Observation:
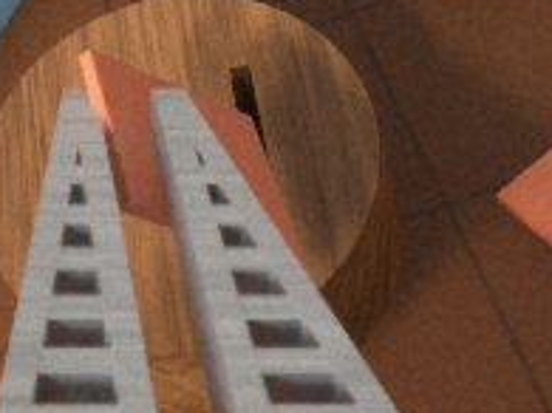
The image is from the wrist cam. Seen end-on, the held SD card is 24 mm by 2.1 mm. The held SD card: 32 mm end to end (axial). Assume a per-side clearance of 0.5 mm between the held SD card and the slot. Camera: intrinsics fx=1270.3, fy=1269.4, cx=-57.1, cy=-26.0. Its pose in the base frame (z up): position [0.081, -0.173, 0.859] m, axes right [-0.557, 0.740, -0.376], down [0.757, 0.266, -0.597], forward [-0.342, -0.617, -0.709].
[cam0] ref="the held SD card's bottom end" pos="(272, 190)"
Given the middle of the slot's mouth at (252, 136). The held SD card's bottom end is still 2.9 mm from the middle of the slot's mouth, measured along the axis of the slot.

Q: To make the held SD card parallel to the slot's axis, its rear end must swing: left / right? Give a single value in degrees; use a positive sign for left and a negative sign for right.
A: -30
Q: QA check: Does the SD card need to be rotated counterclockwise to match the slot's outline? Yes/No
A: No
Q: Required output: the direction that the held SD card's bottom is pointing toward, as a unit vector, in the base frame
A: [-0.36, 0.36, -0.86]
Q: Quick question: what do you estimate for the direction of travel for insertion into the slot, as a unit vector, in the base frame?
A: [0.00, 0.00, -1.00]
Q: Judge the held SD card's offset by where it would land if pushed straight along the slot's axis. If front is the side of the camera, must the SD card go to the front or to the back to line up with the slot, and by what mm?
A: To the back, 11.0 mm.
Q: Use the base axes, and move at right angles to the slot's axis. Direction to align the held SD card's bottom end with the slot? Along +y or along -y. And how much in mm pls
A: 7.9 mm -y
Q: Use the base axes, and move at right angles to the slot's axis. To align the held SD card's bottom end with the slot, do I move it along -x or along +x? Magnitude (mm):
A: 7.7 mm -x
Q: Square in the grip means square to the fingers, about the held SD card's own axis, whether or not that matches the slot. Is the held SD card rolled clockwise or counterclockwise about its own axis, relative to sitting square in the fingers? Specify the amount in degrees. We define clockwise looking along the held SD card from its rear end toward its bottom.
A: 13 degrees counterclockwise
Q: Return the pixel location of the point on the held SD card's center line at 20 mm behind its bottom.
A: (170, 151)
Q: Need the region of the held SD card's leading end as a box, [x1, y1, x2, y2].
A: [241, 117, 307, 271]
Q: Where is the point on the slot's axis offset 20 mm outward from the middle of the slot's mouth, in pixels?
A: (221, 61)
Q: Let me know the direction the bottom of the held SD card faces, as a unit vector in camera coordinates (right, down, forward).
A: [0.79, 0.34, 0.51]
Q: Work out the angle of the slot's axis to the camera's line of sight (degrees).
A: 32
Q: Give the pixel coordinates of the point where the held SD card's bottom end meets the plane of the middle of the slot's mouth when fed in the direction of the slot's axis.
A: (276, 200)
